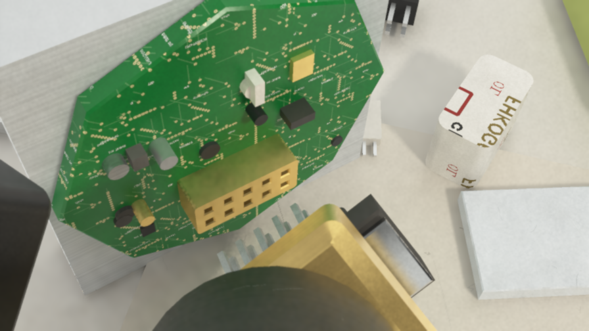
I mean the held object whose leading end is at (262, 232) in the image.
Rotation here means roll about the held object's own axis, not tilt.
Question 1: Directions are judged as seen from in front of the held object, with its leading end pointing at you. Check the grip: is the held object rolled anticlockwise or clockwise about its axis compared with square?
Clockwise

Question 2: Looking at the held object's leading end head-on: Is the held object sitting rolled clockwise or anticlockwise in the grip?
Clockwise

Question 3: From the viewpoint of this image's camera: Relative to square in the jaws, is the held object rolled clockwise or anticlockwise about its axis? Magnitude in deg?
Anticlockwise, 2.3°
